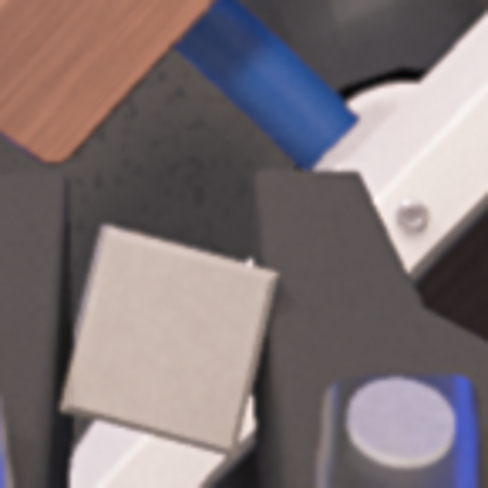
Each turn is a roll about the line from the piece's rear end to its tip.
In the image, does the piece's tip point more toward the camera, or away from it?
away
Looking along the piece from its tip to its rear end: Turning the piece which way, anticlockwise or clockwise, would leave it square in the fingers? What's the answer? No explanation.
clockwise
